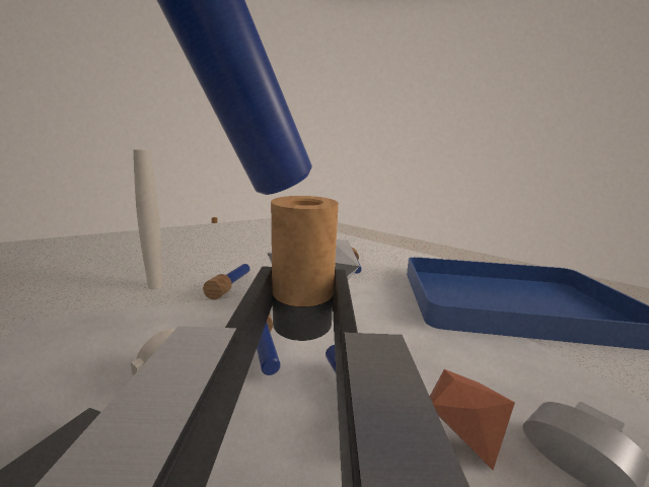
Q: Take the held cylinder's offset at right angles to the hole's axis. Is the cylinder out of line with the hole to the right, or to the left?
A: left
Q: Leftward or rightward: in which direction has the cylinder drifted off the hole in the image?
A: Leftward
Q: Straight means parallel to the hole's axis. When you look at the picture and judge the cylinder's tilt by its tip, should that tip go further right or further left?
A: The tip should go further left.
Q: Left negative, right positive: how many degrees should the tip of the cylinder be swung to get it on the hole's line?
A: -24°
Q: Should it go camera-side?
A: No.
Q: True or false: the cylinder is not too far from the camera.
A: True
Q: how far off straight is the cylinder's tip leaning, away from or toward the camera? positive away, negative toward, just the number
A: +8°
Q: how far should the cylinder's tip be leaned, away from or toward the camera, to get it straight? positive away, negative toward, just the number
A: -8°
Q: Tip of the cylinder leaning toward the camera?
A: No
